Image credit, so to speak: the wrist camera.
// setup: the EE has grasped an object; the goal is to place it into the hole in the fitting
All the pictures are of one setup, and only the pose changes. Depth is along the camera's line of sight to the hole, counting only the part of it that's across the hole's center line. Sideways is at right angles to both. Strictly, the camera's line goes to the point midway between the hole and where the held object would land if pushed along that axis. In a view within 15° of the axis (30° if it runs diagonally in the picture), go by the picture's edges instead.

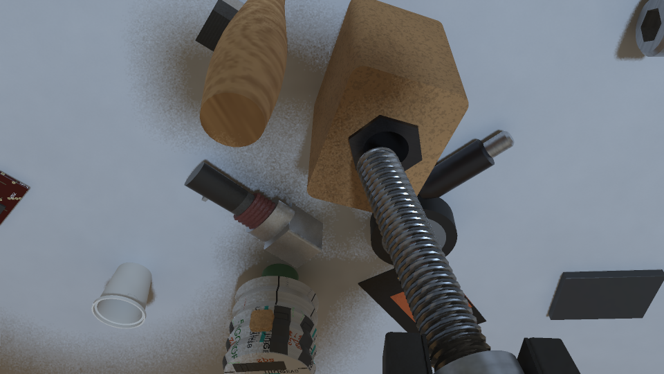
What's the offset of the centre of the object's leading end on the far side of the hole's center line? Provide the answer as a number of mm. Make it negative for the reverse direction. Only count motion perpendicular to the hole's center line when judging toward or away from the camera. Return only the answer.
1.9

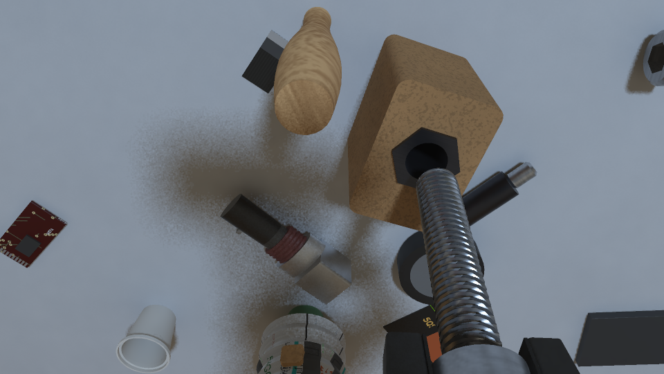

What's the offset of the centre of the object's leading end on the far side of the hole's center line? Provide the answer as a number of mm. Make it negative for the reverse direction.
4.5

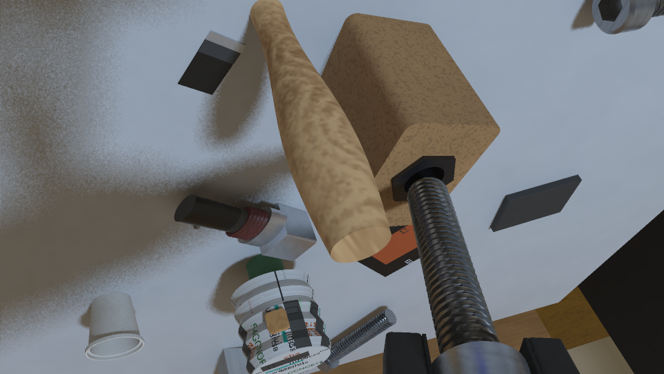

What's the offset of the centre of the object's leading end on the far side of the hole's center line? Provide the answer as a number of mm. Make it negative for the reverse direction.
2.1

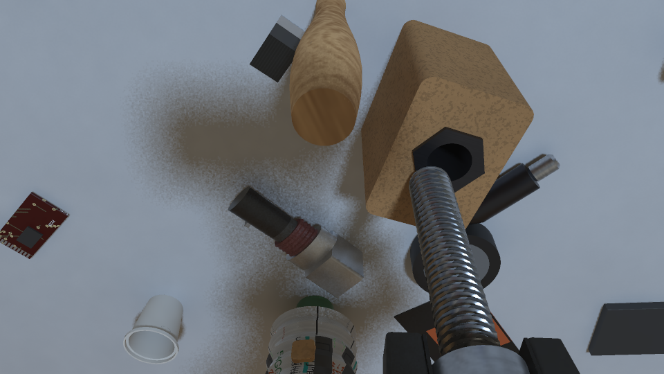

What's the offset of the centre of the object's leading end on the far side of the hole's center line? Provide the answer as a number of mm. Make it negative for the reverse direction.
6.0

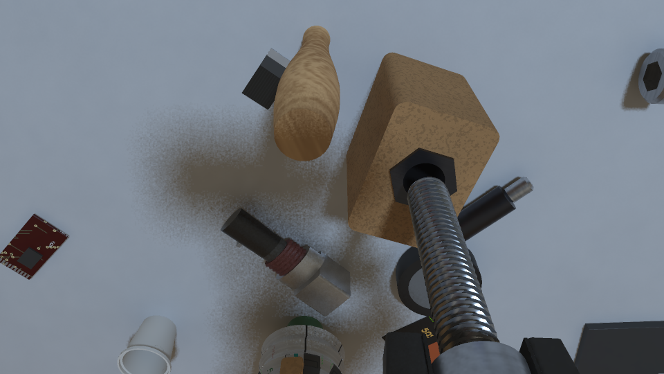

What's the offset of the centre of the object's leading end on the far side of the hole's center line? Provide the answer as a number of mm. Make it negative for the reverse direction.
0.0

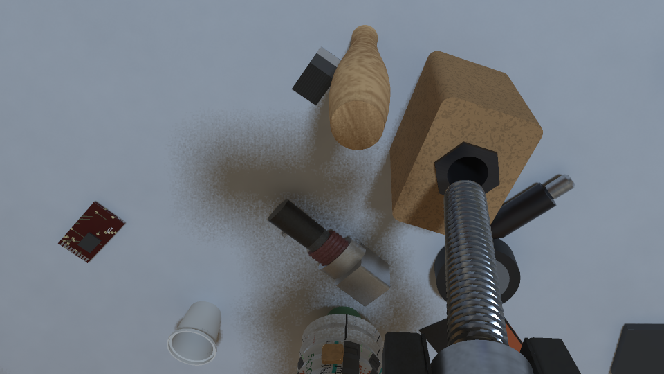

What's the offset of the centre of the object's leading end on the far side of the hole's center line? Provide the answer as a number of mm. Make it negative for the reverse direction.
-2.2

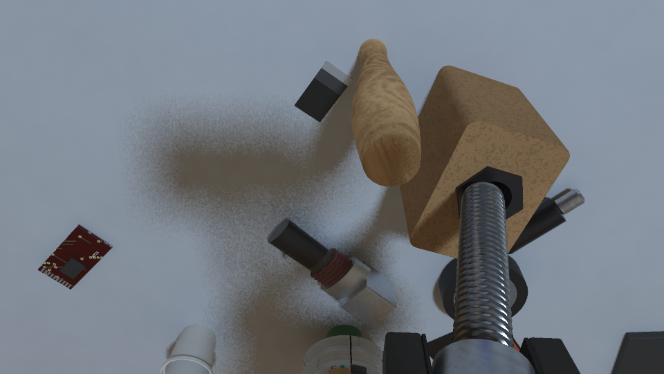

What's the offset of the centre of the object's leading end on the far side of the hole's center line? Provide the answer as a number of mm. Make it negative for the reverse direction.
-6.3

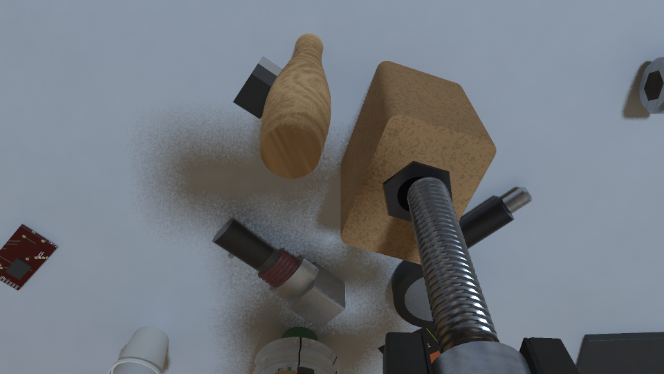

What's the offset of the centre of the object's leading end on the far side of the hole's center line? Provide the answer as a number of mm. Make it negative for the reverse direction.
-0.5
